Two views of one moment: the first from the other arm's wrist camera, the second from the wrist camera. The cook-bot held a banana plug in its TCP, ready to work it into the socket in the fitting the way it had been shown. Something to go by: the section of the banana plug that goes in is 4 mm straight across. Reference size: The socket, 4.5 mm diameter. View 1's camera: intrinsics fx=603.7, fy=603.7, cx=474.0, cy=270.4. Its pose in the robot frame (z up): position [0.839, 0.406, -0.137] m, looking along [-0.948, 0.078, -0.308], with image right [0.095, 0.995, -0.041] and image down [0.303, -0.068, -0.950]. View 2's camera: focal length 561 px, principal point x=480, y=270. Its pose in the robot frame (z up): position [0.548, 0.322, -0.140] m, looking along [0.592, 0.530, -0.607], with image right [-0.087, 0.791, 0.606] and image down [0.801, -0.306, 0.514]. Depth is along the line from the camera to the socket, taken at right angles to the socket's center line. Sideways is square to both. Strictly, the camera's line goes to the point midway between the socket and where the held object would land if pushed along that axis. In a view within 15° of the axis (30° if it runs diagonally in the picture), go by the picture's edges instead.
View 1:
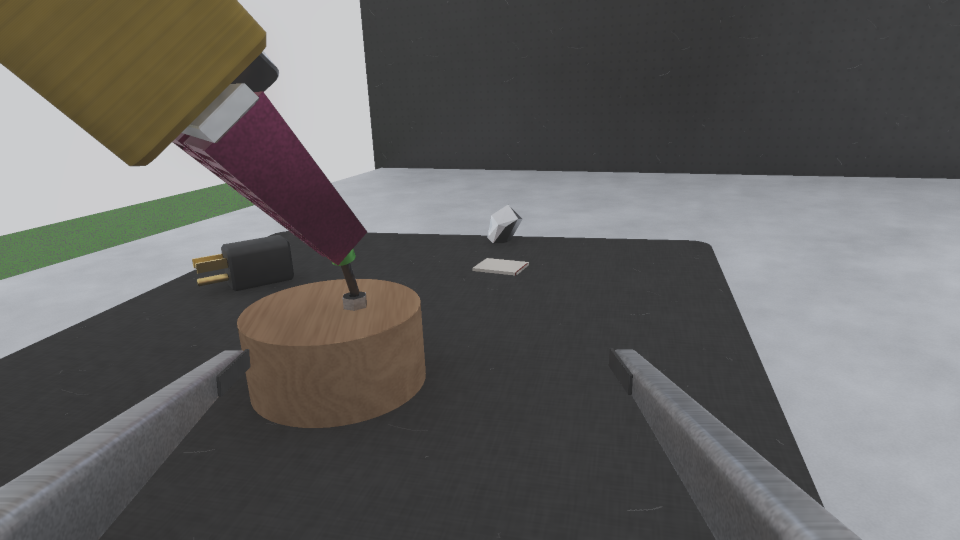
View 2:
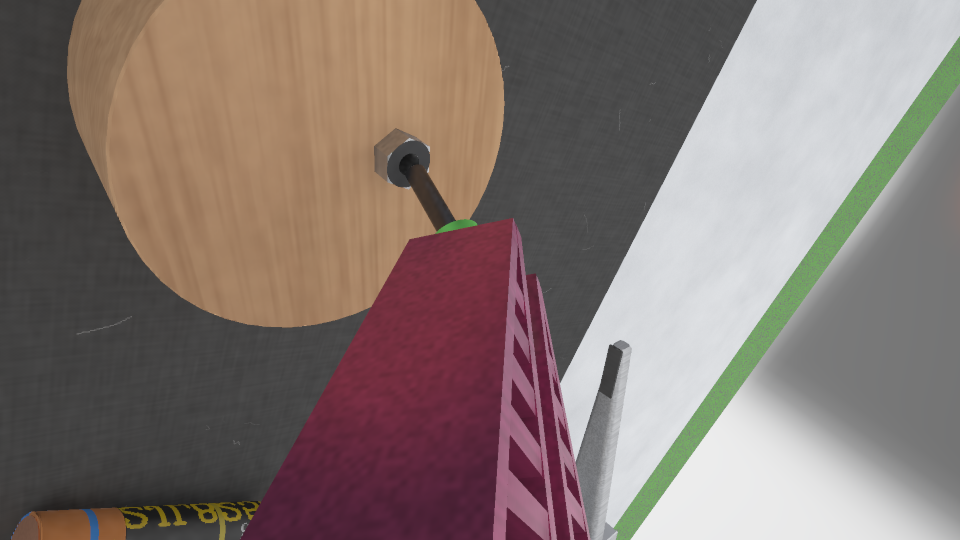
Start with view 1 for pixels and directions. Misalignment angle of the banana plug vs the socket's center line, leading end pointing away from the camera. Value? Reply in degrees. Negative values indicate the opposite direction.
15

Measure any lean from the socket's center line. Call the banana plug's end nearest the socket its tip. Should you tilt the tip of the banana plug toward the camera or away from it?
toward

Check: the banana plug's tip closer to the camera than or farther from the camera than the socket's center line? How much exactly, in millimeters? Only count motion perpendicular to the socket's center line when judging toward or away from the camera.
Closer, 1 mm

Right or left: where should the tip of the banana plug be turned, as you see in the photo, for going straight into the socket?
left

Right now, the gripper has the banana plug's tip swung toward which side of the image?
Right
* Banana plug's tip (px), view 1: x=355, y=294
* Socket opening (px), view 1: x=354, y=295
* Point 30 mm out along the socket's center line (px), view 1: x=346, y=225
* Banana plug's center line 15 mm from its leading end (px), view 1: x=345, y=264
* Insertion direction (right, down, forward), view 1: [0.04, 0.95, 0.31]
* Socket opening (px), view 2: x=409, y=164
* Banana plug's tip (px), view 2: x=413, y=170
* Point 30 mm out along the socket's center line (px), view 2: x=509, y=240
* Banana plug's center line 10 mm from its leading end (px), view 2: x=435, y=206
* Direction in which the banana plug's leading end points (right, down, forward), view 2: [-0.44, -0.75, 0.49]
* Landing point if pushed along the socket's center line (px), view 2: x=411, y=168
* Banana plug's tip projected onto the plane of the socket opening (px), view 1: x=355, y=296
